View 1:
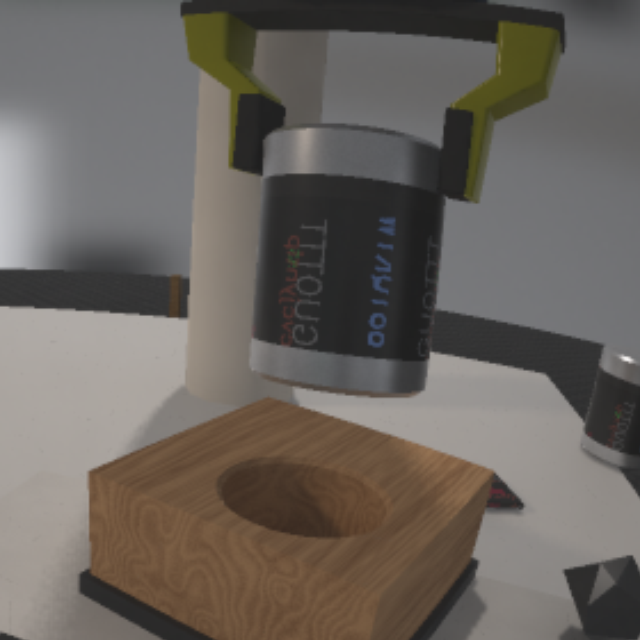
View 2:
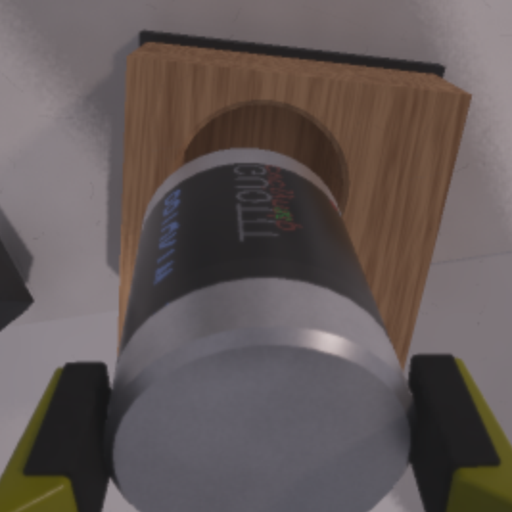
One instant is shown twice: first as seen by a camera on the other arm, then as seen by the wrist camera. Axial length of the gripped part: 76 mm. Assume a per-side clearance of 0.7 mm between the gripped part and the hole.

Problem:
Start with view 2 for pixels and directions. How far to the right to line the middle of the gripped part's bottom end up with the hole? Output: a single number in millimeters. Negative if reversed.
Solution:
5.6

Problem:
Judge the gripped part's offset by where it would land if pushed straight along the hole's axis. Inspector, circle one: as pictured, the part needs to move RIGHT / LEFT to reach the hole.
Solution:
Right

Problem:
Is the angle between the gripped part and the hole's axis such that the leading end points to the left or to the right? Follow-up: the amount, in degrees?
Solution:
3.5° left

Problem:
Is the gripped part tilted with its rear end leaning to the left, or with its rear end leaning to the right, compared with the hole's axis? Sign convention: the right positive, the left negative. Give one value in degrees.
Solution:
3.5

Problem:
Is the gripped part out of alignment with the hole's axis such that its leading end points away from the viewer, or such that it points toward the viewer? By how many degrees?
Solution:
7.3° toward

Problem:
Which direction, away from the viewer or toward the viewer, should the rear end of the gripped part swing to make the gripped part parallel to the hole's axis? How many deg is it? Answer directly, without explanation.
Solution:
7.3° toward

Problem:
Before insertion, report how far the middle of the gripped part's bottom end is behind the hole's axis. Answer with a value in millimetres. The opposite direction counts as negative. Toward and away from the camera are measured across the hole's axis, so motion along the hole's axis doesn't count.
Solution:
0.2
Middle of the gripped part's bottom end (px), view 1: (336, 380)
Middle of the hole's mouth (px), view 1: (305, 492)
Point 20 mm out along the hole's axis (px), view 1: (312, 438)
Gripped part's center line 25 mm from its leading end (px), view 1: (344, 301)
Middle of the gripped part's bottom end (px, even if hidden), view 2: (242, 237)
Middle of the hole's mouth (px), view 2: (260, 189)
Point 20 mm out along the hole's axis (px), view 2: (261, 209)
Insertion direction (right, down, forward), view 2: [0.00, -0.39, 0.92]
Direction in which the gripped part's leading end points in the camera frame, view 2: [-0.06, -0.50, 0.86]
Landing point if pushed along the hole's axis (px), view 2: (243, 189)
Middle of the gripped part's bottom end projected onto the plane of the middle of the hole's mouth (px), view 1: (320, 497)

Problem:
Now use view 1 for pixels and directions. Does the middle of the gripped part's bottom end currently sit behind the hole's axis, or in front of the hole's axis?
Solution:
In front
